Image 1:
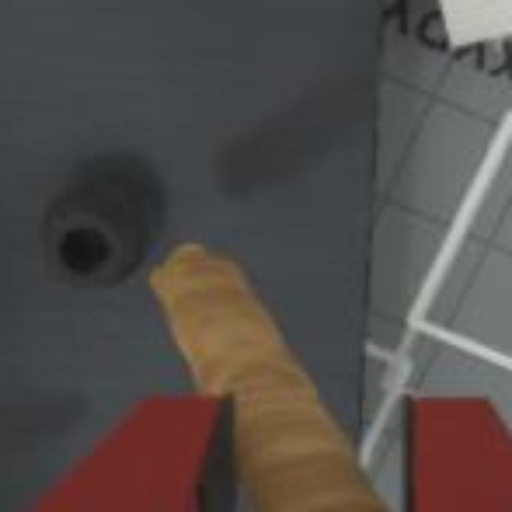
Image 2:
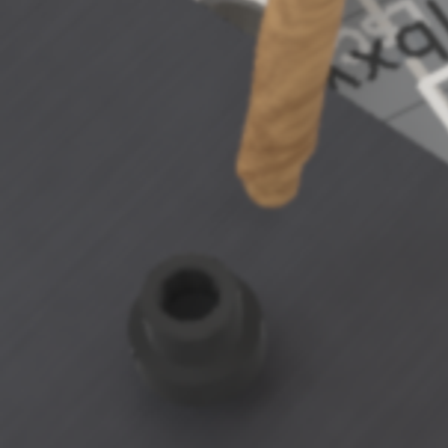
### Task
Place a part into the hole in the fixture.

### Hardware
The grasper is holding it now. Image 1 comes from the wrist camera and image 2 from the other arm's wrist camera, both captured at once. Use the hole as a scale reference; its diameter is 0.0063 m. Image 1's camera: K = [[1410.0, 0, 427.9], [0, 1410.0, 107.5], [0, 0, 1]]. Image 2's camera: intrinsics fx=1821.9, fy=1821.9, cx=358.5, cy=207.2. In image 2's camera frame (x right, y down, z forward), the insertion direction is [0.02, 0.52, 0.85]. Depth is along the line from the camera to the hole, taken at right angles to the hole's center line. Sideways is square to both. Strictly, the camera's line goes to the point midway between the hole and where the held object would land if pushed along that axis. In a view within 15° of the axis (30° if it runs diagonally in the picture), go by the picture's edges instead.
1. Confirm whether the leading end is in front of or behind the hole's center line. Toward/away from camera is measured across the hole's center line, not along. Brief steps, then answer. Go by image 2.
Image 2: leading end at (269, 192), hole at (189, 294)
Image 1: leading end at (188, 262), hole at (84, 251)
Let g be the gap along the axis, d the offset away from image 2's camera, and s the offset to the right in image 2
s ≈ 9.9 mm
In image 2 it looks 8.7 mm out along the axis: 0.49 g + 0.87 d - 0.05 s = 8.7
In image 1 it looks -5.5 mm out along the axis: 0.39 g - 0.9 d + 0.16 s = -5.5
Solving: g = 2.7 mm, d = 9.0 mm
So: behind
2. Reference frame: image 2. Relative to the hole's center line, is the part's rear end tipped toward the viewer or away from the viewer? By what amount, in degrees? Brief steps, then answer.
Leading end at (269, 192)
20 mm back along its center line: (297, 43)
If it were straight, that would be at (256, 80)
The difference has a component of 36.7 px away from the viewer
At about 8.39 px/mm, that's 36.7 / 8.39 = 4.4 mm
Its rear end leans asin(4.4 / 20) = 13° that way, so its leading end points toward the viewer
So: away, 13 degrees
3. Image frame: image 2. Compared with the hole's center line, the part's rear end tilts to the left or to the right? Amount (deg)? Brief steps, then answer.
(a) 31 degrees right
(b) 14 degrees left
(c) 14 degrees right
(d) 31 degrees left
Leading end at (269, 192)
20 mm back along its center line: (297, 43)
If it were straight, that would be at (256, 80)
The difference has a component of 48.2 px to the right
At about 10.36 px/mm, that's 48.2 / 10.36 = 4.7 mm
Its rear end leans asin(4.7 / 20) = 14° that way, so its leading end points to the left
So: c
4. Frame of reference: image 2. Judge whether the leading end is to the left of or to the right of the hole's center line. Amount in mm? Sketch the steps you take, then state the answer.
Leading end at (269, 192), hole at (189, 294)
Gap along the axis ≈ 2.6 mm
Pushed straight in, it lands at (271, 205)
Its miss has a component of 95.2 px to the right
Scale that way ≈ 9.58 px/mm
Offset = 95.2 / 9.58 = 9.9 mm
So: right, 9.9 mm
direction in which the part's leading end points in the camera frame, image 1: [-0.33, -0.23, 0.91]
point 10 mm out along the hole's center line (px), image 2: (178, 245)
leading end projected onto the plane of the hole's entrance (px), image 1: (191, 255)
